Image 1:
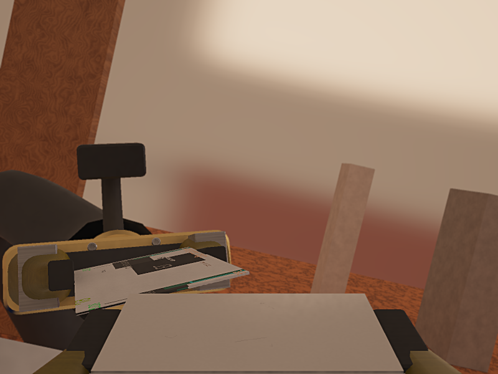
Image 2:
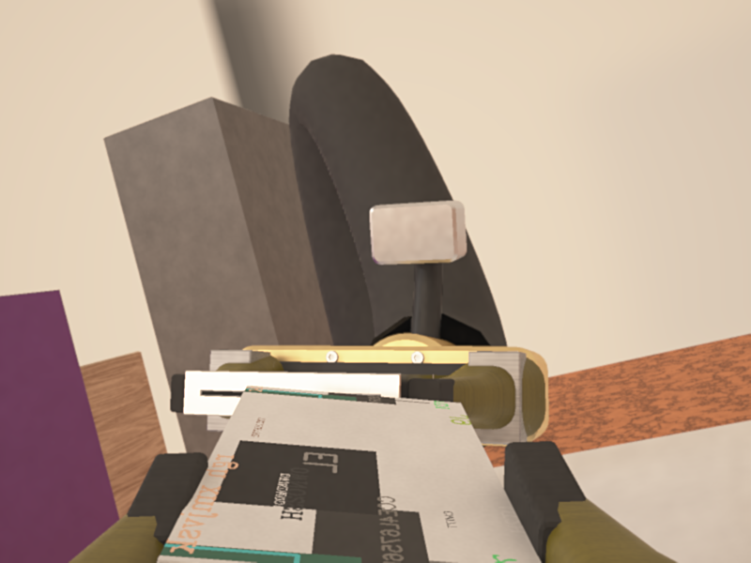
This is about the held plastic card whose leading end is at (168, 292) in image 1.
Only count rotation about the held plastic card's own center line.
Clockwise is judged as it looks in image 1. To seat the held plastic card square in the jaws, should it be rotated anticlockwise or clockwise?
Clockwise
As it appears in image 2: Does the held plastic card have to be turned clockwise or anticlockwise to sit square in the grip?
Anticlockwise
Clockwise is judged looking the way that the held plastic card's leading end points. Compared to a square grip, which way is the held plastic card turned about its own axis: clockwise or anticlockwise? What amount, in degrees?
6.8° clockwise
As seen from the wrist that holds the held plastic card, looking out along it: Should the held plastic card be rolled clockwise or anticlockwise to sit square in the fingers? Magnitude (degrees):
6.8° anticlockwise
